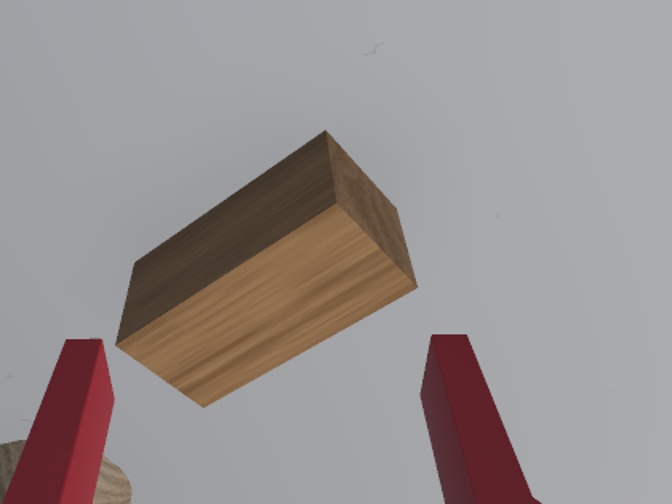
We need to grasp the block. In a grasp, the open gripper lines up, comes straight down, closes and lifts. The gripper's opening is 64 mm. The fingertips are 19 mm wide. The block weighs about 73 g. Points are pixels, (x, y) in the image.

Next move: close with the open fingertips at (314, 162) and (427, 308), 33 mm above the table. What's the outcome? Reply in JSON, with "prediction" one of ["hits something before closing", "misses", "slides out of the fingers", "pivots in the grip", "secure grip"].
{"prediction": "secure grip"}
